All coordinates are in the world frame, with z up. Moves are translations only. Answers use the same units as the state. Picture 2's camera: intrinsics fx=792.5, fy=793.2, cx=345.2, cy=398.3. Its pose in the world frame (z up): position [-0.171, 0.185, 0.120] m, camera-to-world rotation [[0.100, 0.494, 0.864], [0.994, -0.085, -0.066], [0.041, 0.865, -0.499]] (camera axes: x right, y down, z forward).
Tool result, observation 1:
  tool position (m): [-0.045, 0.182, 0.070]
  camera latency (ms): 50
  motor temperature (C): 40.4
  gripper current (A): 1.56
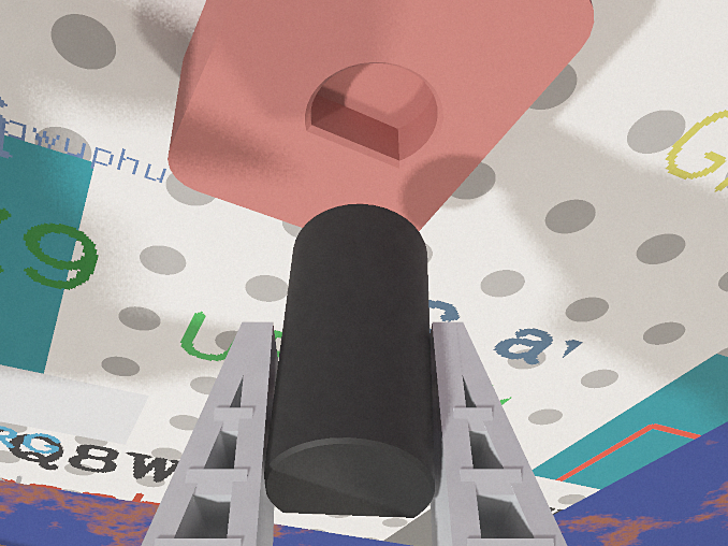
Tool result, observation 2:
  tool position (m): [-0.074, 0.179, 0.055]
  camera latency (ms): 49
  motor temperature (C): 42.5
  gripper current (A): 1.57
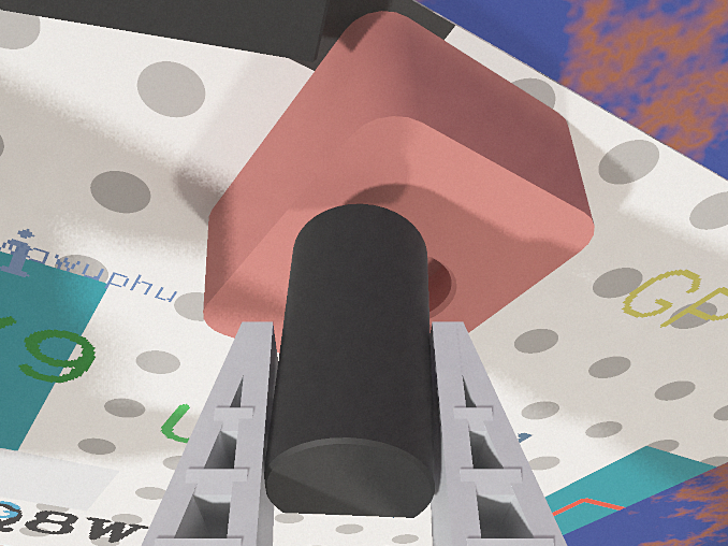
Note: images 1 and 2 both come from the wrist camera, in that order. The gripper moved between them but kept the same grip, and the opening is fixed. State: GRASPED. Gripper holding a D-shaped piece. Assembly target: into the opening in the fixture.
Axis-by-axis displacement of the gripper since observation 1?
[-0.029, -0.003, -0.015]
